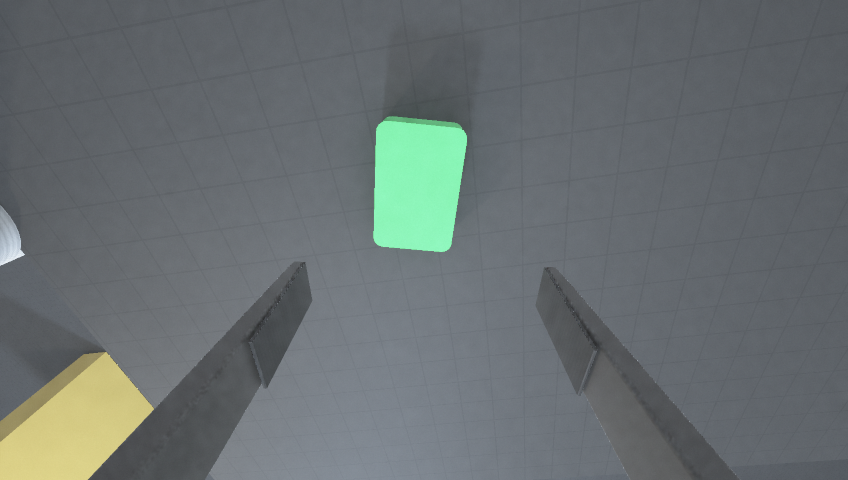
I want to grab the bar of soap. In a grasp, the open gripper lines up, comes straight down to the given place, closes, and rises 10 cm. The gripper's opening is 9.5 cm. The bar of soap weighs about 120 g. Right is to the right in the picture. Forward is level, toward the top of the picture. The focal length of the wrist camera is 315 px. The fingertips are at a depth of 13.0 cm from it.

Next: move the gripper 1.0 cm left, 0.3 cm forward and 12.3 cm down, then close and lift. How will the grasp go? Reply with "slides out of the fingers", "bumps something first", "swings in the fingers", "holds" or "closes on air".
holds

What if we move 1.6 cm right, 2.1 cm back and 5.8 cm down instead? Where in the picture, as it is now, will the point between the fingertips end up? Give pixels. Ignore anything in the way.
[451, 257]

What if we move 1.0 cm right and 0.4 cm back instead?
[448, 292]

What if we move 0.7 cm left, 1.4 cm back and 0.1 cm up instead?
[407, 312]

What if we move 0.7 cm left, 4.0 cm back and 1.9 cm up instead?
[407, 389]
